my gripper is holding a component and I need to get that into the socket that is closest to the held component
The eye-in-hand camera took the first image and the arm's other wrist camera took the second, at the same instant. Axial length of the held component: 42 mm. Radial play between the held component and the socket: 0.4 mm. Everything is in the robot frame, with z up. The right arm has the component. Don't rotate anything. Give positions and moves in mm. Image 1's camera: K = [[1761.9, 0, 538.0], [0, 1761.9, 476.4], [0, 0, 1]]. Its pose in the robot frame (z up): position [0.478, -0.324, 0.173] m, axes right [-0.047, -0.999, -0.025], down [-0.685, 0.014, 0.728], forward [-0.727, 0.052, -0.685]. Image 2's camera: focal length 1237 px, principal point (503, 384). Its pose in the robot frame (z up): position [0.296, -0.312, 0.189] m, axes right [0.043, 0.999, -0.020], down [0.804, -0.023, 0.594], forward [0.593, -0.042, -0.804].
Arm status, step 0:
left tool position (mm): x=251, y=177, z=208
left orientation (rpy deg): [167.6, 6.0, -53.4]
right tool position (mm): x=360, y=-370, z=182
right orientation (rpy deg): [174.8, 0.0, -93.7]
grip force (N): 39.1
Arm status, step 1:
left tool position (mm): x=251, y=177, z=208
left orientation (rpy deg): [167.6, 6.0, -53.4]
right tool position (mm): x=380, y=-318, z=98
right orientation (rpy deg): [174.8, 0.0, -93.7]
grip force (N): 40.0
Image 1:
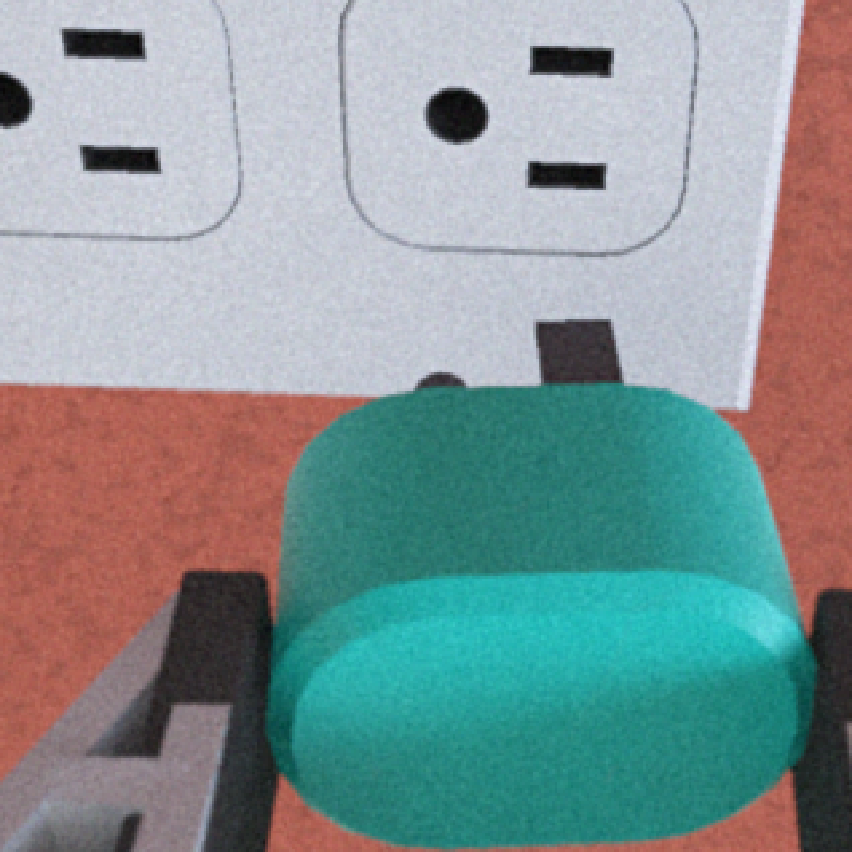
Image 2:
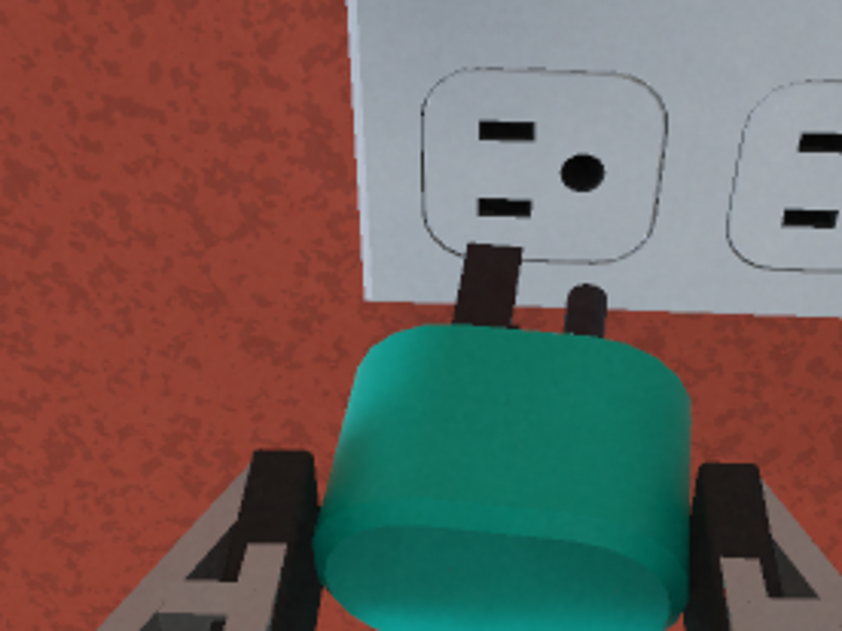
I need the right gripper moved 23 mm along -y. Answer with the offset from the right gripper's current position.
x=0, y=-23, z=0
